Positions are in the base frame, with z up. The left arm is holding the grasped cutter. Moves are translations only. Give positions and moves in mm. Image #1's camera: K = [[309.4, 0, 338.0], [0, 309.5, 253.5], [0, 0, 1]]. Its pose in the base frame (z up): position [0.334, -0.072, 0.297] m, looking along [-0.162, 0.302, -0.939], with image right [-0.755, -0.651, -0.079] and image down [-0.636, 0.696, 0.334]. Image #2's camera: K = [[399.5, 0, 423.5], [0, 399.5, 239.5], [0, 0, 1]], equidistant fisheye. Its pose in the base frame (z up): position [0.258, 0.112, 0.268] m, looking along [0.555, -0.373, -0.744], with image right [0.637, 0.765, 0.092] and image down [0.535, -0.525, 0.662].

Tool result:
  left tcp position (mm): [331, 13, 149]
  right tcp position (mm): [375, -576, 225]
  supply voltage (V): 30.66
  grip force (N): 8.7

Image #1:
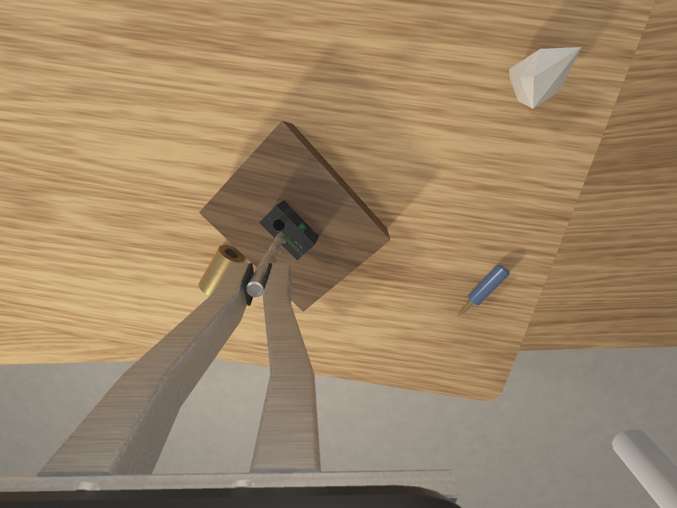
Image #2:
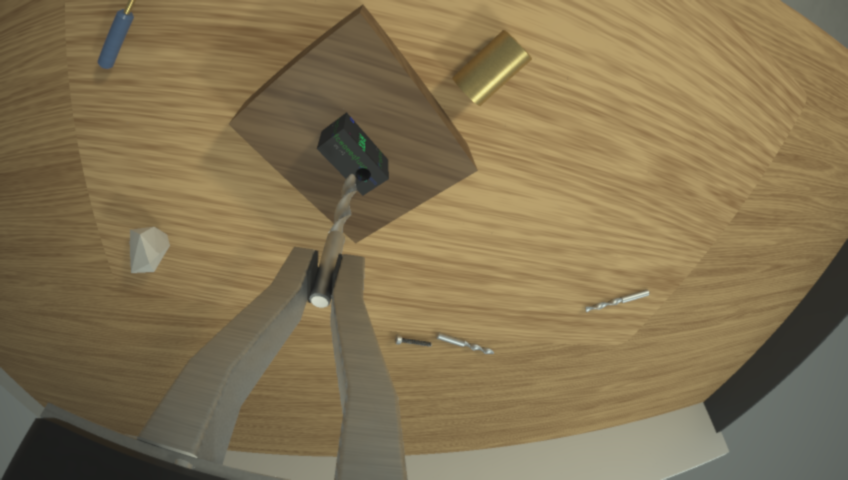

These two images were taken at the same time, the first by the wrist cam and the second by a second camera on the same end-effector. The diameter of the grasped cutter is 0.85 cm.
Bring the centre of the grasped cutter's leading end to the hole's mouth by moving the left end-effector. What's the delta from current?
[8, 0, -15]

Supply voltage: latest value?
30.66 V

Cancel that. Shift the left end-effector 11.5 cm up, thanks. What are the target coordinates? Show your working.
Now at [331, 13, 149]
Move by [0, 0, 115]
x: 331 + 0 = 331
y: 13 + 0 = 13
z: 149 + 115 = 264
Answer: [331, 13, 264]
